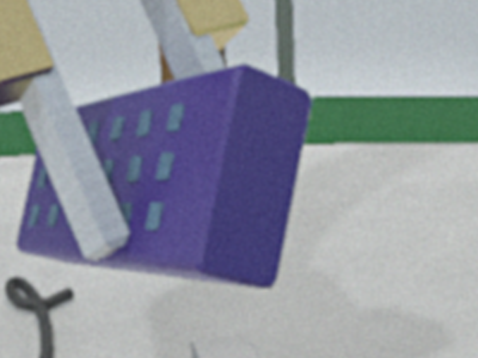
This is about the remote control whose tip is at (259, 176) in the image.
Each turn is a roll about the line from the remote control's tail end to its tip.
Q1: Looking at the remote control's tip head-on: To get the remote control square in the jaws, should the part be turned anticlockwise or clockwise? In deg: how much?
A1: anticlockwise, 31°
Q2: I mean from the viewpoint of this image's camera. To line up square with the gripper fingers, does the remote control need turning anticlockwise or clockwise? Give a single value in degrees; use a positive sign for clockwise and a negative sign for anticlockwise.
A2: -31
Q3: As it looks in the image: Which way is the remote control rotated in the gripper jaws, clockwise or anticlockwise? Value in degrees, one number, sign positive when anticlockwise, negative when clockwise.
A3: -31
